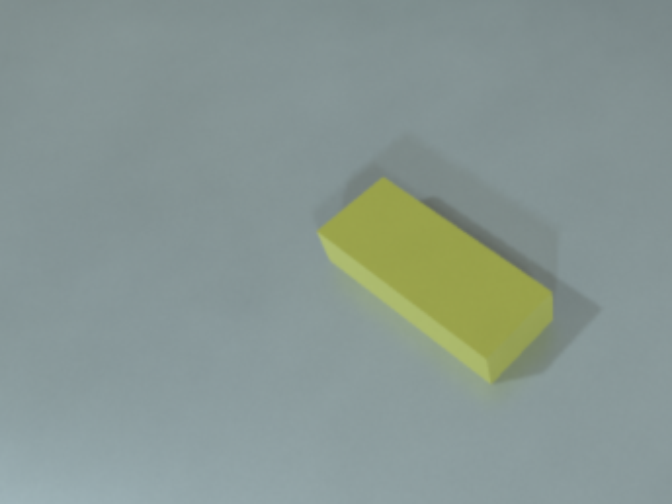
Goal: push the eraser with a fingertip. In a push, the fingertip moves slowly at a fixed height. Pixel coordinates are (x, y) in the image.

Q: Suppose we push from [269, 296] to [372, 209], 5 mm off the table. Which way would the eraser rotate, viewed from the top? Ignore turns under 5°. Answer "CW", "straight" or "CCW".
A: CW
